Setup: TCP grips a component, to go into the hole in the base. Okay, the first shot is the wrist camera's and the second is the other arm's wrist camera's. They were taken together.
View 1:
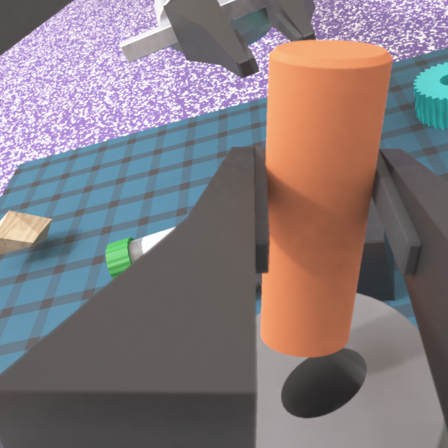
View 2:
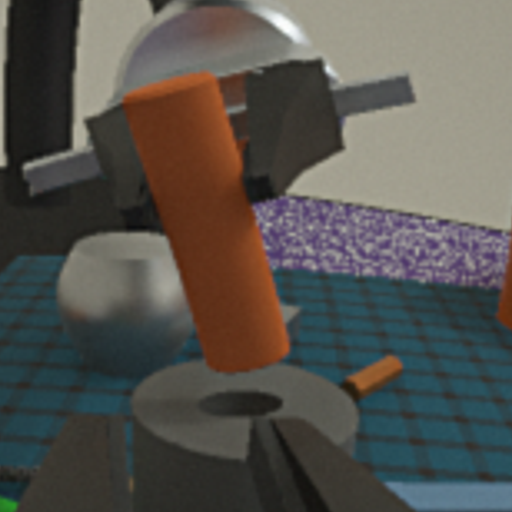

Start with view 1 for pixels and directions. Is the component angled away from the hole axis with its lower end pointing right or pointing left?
left

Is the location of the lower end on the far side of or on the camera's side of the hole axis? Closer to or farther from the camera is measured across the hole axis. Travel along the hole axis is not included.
far side

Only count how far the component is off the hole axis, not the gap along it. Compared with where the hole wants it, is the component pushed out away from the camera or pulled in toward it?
Pushed out

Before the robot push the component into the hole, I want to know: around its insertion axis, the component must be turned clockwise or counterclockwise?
Counterclockwise

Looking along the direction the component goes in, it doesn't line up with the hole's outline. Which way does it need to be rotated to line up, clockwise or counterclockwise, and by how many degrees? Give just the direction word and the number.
counterclockwise 23

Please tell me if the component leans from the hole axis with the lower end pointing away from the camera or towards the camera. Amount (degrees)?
3 deg towards

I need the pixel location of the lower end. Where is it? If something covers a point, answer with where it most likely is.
[304, 337]

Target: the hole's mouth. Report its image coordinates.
[323, 381]

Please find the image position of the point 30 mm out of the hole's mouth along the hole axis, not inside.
[297, 311]

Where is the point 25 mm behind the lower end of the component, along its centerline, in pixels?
[311, 259]

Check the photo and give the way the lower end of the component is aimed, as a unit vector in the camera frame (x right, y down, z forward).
[-0.01, 0.86, 0.50]

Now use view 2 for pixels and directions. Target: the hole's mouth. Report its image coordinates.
[240, 403]

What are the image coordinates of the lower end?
[249, 360]

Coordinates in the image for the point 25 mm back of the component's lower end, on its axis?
[224, 271]

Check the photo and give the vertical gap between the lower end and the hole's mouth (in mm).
14

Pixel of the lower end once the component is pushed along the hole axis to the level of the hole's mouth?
[245, 410]

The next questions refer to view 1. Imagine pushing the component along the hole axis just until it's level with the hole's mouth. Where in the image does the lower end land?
[316, 368]

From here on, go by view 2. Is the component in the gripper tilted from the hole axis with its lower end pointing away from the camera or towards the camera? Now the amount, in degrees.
7 deg away

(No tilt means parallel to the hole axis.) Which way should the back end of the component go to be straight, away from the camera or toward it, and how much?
Away from the camera, 7 degrees.
